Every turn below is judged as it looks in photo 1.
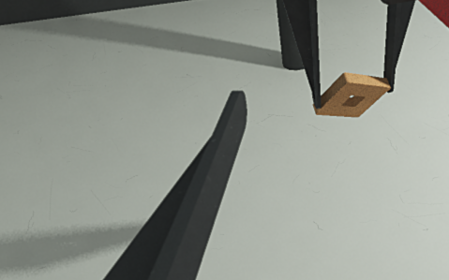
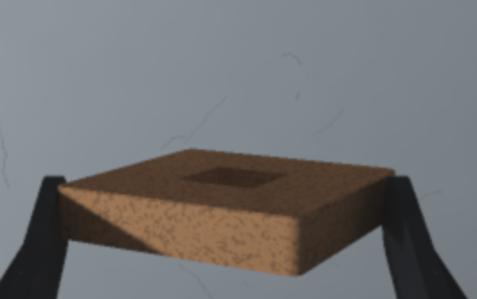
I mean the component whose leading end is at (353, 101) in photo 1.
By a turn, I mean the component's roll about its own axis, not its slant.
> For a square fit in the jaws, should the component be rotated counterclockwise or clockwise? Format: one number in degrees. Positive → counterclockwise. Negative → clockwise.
29

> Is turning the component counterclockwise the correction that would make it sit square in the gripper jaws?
yes
